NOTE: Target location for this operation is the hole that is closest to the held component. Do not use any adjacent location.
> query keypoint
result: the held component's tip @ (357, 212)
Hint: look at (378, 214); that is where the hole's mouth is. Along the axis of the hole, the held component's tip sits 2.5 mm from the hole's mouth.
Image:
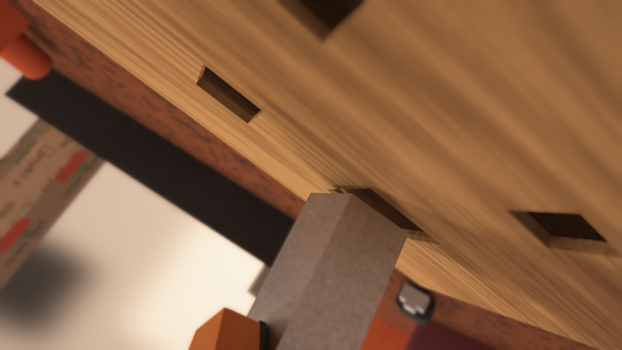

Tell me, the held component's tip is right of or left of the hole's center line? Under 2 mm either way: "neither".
Left
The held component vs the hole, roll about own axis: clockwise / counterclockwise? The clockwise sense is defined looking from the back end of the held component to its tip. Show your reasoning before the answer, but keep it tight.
Across its tip, its midline runs from (329, 193) to (382, 230)
Matched to the hole, that would run from (327, 193) to (385, 230)
So it's rolled about 6° clockwise
Answer: Clockwise
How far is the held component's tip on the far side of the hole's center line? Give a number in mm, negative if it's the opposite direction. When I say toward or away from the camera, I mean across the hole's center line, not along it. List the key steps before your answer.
Tip at (357, 212), hole at (378, 214)
Gap along the axis ≈ 2.5 mm
Pushed straight in, it lands at (363, 201)
Its miss has a component of 3.9 px toward the camera
Scale that way ≈ 1.34 px/mm
Offset = 3.9 / 1.34 = 2.9 mm
Answer: -2.9
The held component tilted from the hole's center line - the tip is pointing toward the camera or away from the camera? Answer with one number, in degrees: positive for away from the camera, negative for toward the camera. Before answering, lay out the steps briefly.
If it were straight, the held component would be seen about 76° from end-on
It's seen about 76° from end-on
Its back end leans 76 - 76 = 0°
Answer: 0
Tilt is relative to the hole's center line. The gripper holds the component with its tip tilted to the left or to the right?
The tip is tilted to the left.
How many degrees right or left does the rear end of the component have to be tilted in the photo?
5° left.
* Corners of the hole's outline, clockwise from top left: (330, 191), (371, 190), (435, 241), (385, 233)
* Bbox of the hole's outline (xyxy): [330, 190, 435, 241]
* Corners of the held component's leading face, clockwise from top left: (310, 192), (351, 193), (408, 233), (361, 226)
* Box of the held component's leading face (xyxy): [310, 192, 408, 233]
